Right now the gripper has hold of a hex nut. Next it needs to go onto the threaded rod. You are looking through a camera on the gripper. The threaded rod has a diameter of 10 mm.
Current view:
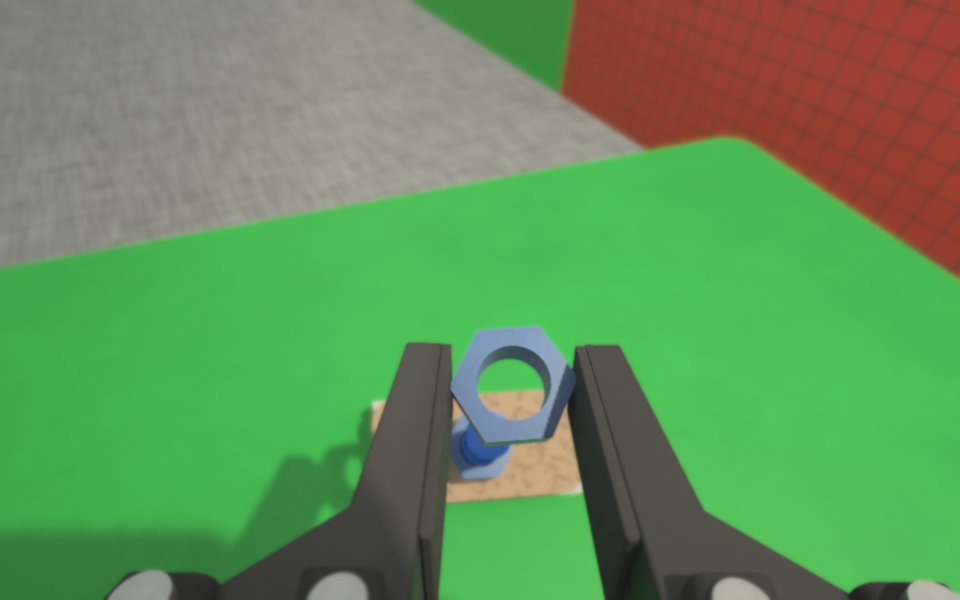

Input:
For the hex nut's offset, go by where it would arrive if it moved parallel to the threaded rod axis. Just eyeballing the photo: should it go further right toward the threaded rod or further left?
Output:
It should go further left.
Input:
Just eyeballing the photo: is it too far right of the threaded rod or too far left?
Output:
It's too far right.
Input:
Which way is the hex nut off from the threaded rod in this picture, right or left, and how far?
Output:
Right, 1 mm
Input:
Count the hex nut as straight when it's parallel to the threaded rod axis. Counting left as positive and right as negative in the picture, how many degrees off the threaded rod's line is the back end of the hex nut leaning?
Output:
4°
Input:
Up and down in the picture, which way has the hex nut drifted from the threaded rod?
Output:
Up
